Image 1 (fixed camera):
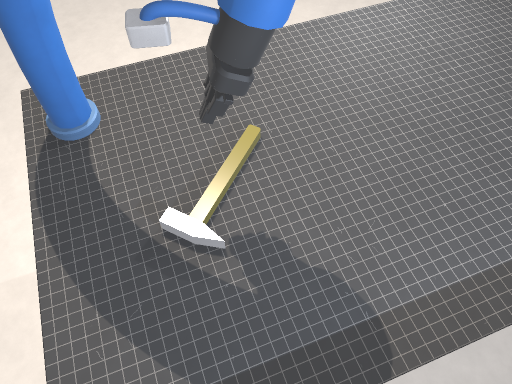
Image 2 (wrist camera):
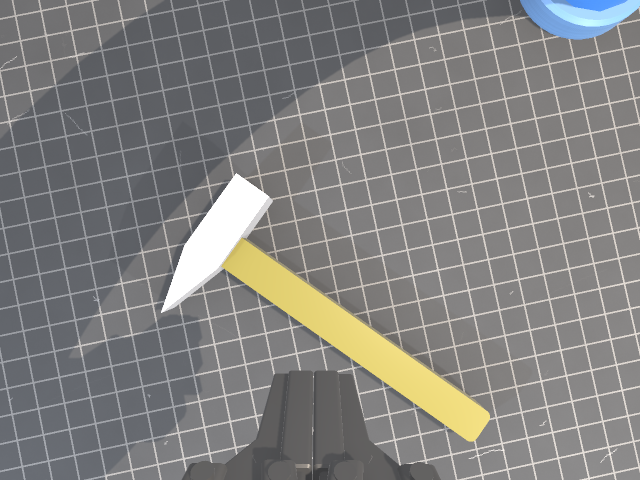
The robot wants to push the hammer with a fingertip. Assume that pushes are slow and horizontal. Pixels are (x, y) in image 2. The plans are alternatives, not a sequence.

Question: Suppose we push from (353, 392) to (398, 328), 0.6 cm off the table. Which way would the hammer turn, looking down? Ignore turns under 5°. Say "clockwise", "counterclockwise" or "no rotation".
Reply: counterclockwise

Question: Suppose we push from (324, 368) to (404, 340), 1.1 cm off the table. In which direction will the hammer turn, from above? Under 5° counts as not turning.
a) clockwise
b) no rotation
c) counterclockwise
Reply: c

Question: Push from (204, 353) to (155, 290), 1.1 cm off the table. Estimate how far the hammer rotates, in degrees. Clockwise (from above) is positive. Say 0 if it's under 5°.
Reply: 20
